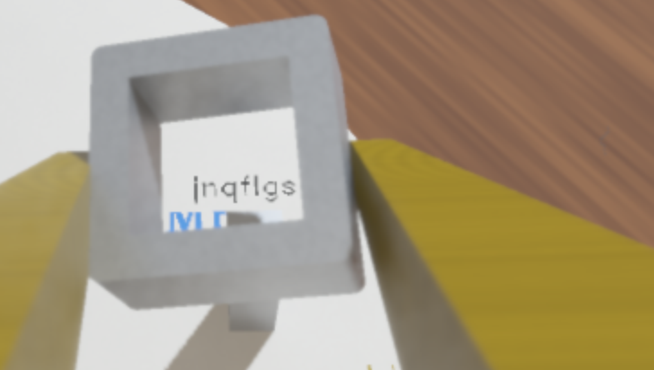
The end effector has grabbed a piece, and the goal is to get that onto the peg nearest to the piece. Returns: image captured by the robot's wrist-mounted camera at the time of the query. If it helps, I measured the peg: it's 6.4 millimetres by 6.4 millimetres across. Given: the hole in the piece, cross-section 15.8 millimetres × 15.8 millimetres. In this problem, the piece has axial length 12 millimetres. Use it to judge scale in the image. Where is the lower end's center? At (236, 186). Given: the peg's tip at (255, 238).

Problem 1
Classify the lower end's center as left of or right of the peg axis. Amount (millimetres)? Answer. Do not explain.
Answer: Left, 2.2 mm
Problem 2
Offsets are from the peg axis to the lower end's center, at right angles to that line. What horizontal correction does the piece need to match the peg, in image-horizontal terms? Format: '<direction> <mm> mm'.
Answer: right 2.2 mm
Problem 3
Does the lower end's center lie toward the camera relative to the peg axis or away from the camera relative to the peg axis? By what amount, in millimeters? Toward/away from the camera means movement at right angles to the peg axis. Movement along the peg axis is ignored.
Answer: Away, 1.3 mm
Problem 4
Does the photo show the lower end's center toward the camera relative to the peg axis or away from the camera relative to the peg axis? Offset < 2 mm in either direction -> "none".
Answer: none
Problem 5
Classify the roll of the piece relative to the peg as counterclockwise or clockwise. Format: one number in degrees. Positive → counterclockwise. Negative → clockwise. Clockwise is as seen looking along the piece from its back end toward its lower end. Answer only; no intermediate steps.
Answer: +1
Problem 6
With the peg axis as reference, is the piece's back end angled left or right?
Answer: Left
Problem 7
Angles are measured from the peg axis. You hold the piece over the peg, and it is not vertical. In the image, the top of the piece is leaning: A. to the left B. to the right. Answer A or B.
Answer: A
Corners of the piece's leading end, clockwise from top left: (126, 95), (340, 67), (367, 293), (126, 311)
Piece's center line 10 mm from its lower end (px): (215, 152)
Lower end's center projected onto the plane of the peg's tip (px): (236, 226)
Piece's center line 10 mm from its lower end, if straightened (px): (237, 150)
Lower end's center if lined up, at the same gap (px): (257, 199)
